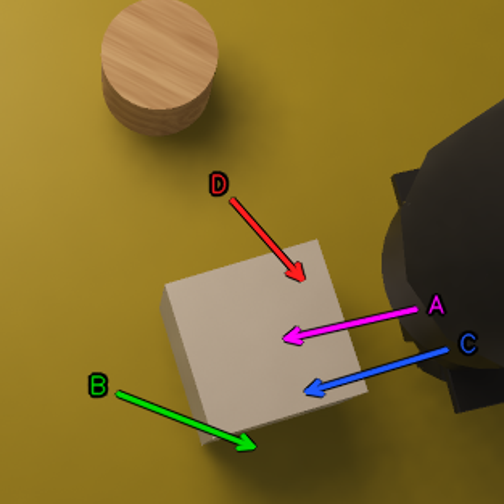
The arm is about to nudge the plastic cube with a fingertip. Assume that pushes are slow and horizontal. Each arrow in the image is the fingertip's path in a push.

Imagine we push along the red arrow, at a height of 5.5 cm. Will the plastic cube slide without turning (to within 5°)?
No.
